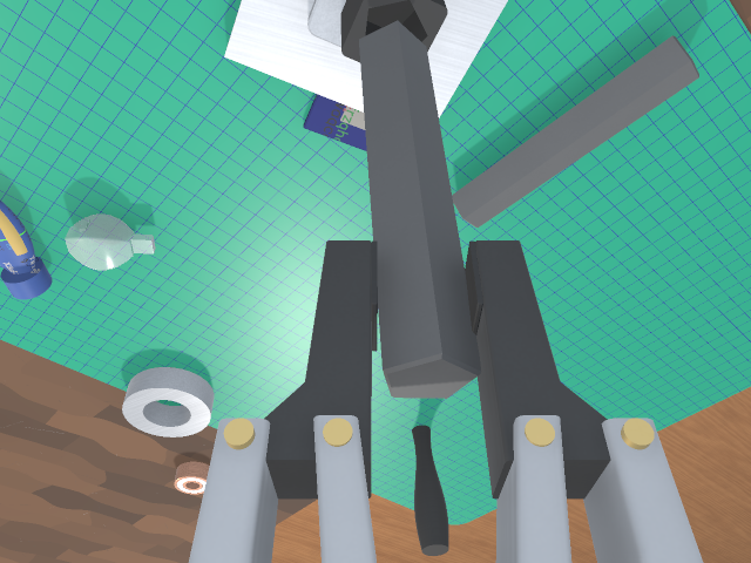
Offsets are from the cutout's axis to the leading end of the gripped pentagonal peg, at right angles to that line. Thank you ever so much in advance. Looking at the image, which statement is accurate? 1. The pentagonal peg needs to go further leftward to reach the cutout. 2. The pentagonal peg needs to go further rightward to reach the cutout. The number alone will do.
2
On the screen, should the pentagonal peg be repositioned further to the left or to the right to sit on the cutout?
It should be repositioned further to the right.
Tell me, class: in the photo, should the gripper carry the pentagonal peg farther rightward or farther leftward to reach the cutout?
It should carry it farther rightward.
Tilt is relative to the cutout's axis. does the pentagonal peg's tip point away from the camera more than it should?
no
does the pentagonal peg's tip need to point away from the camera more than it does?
yes
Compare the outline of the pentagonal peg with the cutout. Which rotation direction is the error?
Counterclockwise
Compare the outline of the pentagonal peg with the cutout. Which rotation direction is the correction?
Clockwise
